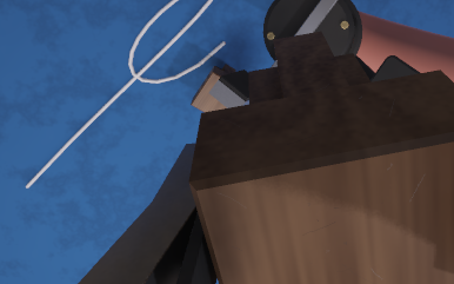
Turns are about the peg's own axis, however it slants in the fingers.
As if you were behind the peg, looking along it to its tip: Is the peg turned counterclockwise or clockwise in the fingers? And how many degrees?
Counterclockwise, 6°

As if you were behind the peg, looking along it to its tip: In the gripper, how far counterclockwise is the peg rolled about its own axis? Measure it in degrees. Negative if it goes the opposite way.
6
